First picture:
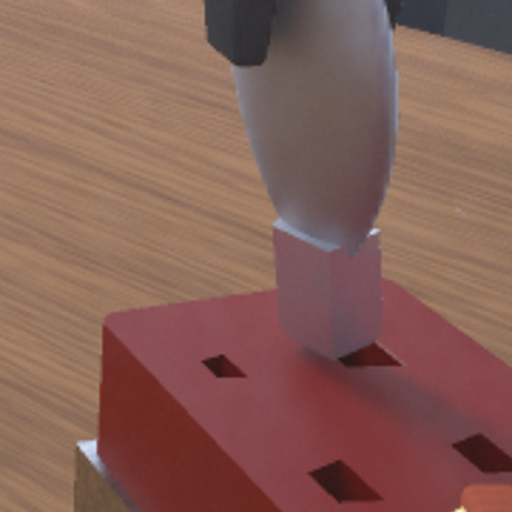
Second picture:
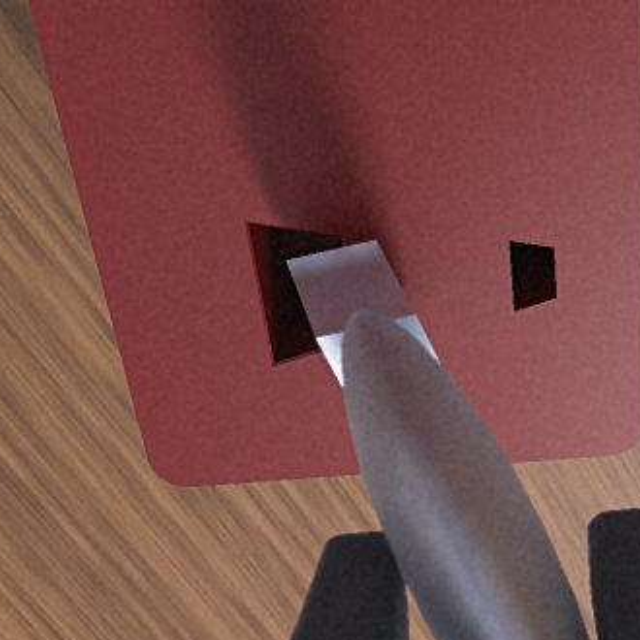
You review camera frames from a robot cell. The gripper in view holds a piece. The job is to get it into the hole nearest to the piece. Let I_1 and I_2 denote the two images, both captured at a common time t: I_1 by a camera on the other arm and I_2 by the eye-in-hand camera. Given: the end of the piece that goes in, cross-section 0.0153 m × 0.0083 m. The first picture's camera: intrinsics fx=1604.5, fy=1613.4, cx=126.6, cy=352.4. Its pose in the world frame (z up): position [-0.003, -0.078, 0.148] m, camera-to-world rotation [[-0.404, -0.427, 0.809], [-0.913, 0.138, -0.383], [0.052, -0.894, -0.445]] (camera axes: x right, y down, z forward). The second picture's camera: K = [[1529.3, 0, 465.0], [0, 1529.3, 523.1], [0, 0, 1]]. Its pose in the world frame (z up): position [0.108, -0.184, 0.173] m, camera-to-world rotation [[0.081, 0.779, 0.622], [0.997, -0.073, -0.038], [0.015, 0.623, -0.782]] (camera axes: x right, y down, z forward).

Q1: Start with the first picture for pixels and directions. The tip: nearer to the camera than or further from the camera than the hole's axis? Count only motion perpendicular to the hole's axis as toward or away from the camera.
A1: nearer
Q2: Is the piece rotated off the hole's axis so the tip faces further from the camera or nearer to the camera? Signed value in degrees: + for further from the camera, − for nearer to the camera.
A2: 12.5
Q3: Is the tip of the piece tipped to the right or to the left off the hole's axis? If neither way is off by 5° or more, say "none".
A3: right
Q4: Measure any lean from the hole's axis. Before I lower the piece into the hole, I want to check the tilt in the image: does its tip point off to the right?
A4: Yes
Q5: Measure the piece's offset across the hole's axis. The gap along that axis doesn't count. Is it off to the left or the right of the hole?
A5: left
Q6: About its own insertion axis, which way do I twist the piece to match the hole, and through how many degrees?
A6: Clockwise, through 17.8 degrees.
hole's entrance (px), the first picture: (352, 346)
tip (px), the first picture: (325, 338)
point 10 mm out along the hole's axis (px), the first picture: (360, 286)
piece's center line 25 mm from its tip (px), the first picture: (318, 196)
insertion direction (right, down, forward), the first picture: [-0.05, 0.89, 0.45]
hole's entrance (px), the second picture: (305, 293)
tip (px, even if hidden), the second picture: (356, 298)
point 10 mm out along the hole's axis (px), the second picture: (297, 347)
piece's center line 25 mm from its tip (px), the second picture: (410, 414)
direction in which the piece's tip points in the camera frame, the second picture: [-0.24, -0.50, 0.83]
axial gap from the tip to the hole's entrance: 2.3 mm
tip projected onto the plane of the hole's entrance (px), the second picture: (357, 286)
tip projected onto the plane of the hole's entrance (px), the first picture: (324, 352)
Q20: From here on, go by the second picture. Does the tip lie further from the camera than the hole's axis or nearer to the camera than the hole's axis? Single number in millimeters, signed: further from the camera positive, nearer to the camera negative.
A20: -1.5
